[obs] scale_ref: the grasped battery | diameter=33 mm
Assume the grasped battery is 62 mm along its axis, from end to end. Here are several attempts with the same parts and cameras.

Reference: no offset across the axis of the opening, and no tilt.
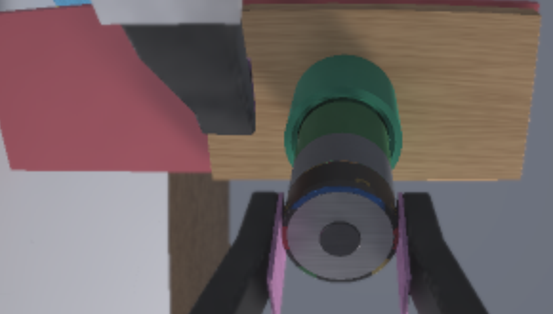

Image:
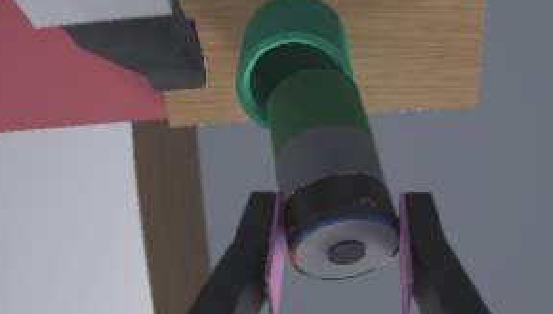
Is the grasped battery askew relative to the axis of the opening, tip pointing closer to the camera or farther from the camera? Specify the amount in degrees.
closer, 13°
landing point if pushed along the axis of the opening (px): (313, 84)
